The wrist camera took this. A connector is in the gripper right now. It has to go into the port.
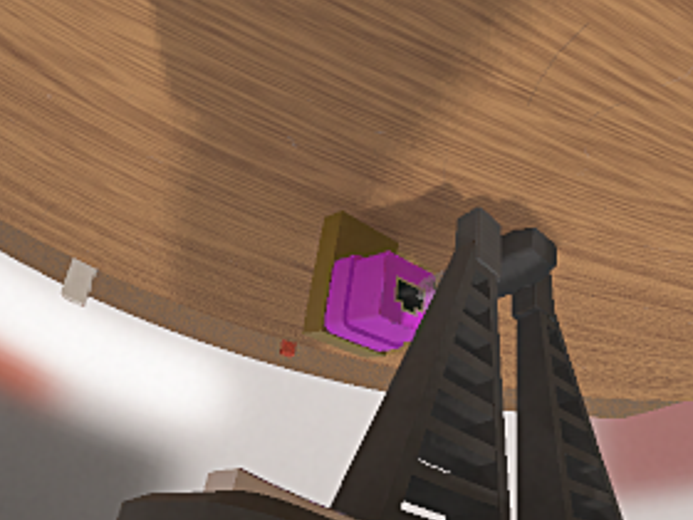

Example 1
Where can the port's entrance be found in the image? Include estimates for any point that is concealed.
[410, 294]
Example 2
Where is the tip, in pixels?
[431, 298]
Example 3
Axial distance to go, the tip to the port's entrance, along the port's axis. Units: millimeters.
11.0 mm
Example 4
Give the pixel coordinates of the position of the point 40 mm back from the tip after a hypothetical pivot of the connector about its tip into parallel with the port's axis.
[537, 270]
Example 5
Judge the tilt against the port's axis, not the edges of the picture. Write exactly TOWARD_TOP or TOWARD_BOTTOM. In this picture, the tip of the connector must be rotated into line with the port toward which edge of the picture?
TOWARD_TOP
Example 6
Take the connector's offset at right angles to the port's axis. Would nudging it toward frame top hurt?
No
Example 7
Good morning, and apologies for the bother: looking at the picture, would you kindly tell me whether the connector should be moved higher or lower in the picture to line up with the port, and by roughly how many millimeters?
Higher, by 2.7 mm
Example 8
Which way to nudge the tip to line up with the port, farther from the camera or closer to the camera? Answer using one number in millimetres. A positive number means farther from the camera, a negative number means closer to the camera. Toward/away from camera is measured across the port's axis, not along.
2.7
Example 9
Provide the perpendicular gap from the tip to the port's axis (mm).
3.8 mm
